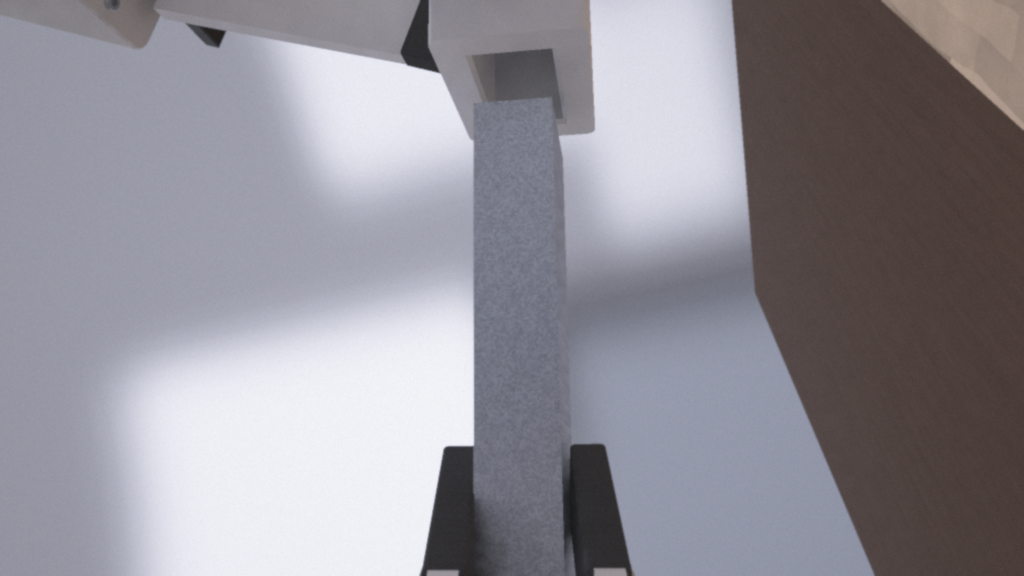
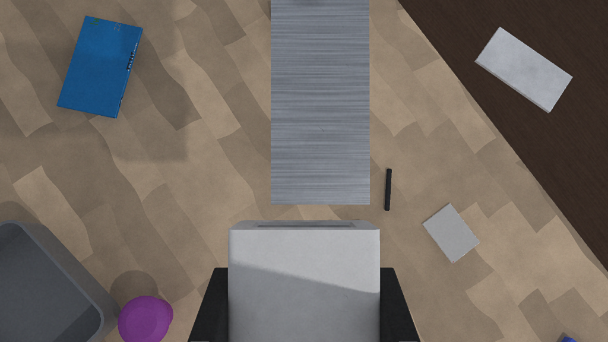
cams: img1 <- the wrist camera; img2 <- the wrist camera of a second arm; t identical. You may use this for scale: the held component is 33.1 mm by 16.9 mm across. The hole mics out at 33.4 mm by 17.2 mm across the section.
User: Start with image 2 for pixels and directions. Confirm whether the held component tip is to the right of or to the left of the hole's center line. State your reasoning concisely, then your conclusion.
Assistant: Tip at (319, 203), hole at (303, 224)
Gap along the axis ≈ 7.6 mm
Pushed straight in, it lands at (319, 224)
Its miss has a component of 15.4 px right
Scale that way ≈ 2.84 px/mm
Offset = 15.4 / 2.84 = 5.4 mm
=> right
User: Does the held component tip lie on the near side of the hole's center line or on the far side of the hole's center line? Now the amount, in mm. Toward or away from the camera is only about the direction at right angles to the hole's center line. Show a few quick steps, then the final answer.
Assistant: Image 2: tip at (319, 203), hole at (303, 224)
Image 1: tip at (521, 133), hole at (521, 92)
Let g be the gap along the axis, d the offset away from image 2's camera, and s the offset to the right in image 2
s ≈ 5.4 mm
In image 2 it looks 7.5 mm out along the axis: 1.0 g + 0.1 d = 7.5
In image 1 it looks 0.0 mm across the axis (right is positive): 1.0 d + 0.1 s = 0.0
Solving: g = 7.6 mm, d = -0.5 mm
=> near side, 0.5 mm
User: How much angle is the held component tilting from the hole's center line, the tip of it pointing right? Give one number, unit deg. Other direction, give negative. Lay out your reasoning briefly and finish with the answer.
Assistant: Tip at (319, 203)
50 mm back along its center line: (319, 61)
If it were straight, that would be at (319, 61)
The difference has a component of 0.1 px left
At about 2.82 px/mm, that's 0.1 / 2.82 = 0.0 mm
Its tail end leans asin(0.0 / 50) = 0° that way
=> 0
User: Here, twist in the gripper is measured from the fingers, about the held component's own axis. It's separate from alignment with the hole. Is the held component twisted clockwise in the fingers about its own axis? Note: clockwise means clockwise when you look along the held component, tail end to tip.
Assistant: no
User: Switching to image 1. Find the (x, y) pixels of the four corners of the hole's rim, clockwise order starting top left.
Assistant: (470, 57), (552, 50), (563, 122), (495, 127)
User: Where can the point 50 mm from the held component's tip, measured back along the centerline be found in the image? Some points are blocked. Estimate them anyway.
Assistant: (525, 343)
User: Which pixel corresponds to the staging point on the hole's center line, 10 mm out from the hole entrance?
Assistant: (521, 132)
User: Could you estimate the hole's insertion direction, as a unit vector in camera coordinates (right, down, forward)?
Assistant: [-0.01, -0.97, 0.24]
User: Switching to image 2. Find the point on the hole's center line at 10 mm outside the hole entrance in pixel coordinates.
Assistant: (303, 196)
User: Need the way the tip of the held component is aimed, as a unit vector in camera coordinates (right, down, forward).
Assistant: [0.00, 1.00, -0.02]
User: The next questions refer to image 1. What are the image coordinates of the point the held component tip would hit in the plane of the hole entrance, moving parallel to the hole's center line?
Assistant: (521, 103)
